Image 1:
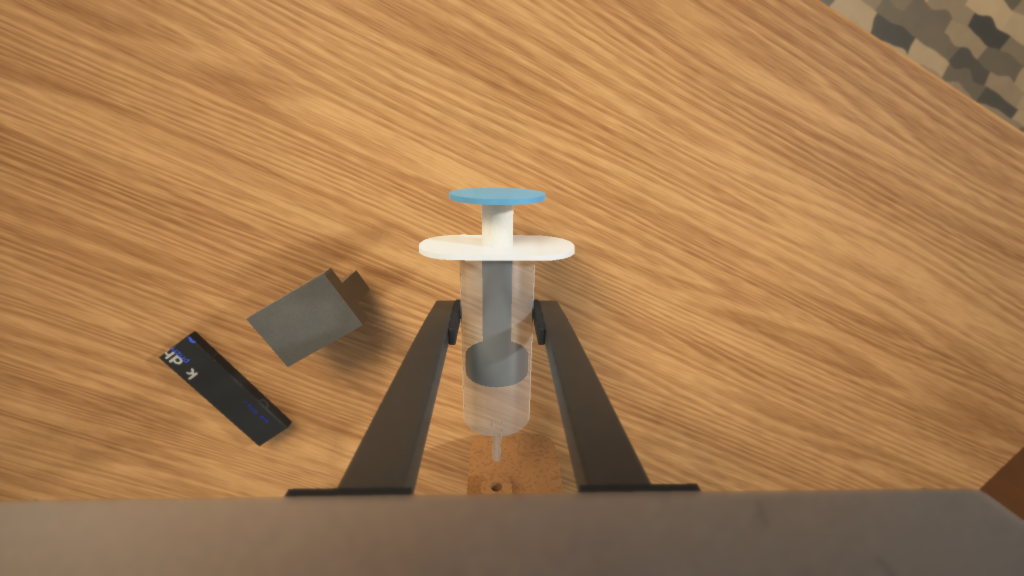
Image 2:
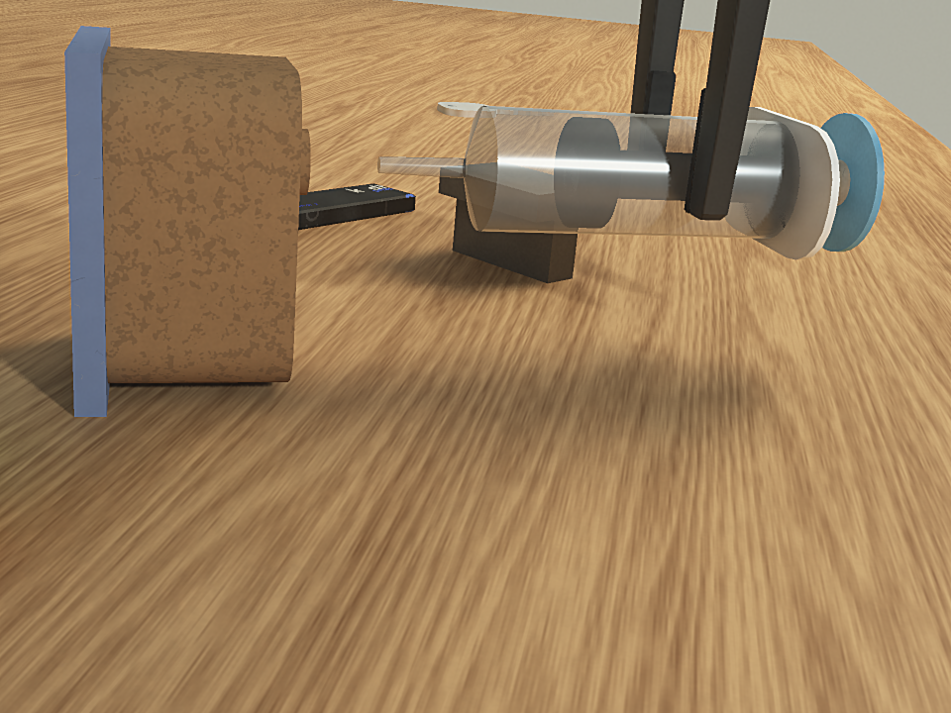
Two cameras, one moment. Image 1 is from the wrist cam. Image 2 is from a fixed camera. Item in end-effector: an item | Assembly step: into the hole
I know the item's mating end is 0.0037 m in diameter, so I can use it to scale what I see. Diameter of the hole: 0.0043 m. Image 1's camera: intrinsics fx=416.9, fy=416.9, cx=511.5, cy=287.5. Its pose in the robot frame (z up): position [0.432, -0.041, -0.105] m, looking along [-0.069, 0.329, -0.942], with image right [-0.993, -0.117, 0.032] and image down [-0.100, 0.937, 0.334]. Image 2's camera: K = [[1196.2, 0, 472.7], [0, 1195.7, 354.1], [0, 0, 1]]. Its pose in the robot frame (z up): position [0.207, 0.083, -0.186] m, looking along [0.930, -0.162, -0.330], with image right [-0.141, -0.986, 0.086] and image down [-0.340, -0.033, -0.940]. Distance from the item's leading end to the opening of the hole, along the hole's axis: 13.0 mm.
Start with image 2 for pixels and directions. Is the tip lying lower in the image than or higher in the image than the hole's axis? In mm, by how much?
0 mm

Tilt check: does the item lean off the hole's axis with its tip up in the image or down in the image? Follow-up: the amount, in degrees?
0 degrees
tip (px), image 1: (496, 458)
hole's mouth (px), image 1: (496, 486)
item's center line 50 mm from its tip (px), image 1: (497, 333)
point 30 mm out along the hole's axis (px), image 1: (496, 419)
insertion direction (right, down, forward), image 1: [-0.02, 0.94, 0.33]
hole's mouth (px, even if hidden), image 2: (306, 162)
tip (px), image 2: (378, 164)
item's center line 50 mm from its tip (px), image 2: (637, 175)
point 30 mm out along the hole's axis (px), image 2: (470, 168)
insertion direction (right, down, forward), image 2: [-0.97, 0.00, -0.26]
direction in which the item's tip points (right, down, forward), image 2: [-0.97, 0.00, -0.26]
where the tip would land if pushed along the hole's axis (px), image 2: (306, 162)
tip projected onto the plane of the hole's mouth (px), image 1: (496, 486)
